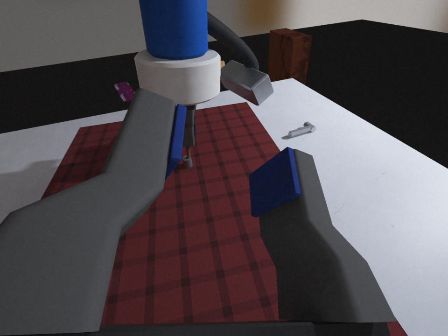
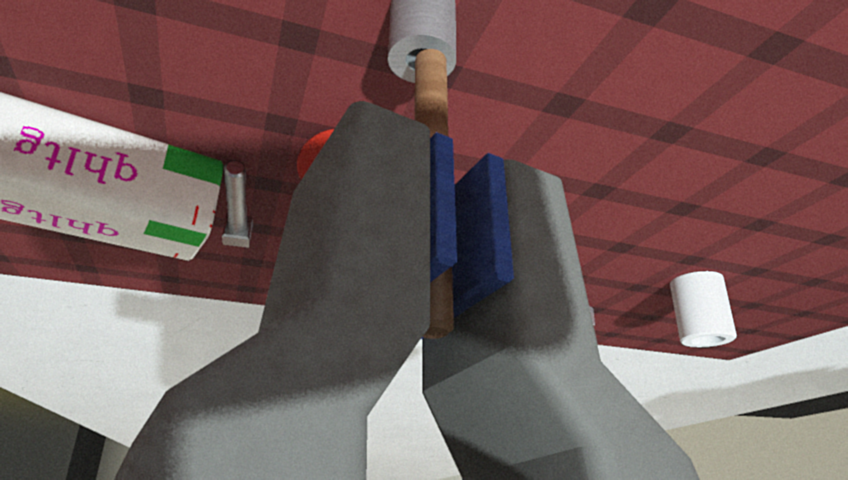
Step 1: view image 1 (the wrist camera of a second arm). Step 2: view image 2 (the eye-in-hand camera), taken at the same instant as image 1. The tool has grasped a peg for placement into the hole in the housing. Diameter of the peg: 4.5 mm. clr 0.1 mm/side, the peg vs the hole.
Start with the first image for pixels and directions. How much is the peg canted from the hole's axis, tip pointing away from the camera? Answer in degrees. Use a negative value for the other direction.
-1
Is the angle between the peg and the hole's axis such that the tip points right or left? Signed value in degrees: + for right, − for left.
-6
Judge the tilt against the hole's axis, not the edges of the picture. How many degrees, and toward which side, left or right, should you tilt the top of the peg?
6 degrees, left
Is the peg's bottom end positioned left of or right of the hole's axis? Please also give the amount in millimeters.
Right, 2.5 mm
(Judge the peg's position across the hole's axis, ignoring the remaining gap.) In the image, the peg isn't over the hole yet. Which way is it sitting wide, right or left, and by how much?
Right, 2.5 mm
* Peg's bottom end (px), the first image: (188, 156)
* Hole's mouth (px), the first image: (186, 157)
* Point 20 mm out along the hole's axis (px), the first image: (183, 143)
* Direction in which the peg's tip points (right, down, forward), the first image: [-0.02, 0.80, 0.60]
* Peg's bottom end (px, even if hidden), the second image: (430, 58)
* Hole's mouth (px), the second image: (422, 60)
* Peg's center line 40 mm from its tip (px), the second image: (432, 316)
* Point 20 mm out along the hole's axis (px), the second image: (419, 175)
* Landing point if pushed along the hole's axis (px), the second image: (430, 49)
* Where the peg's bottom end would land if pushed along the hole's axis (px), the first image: (188, 157)
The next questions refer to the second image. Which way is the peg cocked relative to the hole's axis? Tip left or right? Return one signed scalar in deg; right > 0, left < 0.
-1
